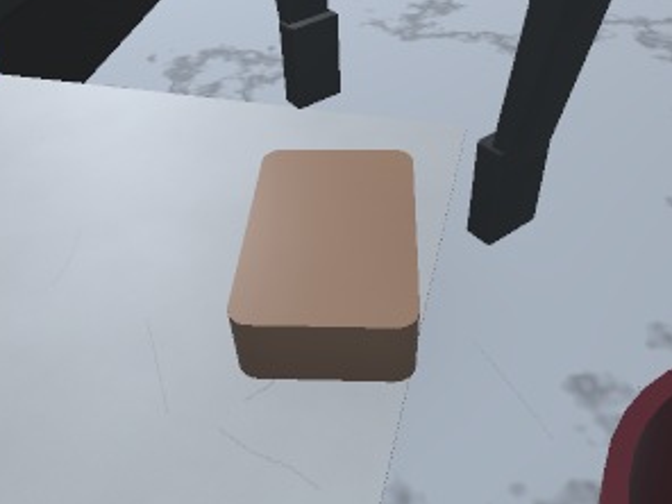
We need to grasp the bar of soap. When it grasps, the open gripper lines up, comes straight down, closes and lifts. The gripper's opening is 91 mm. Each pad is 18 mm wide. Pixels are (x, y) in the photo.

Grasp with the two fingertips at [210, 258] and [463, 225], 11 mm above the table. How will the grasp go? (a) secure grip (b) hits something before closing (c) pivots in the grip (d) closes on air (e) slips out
a
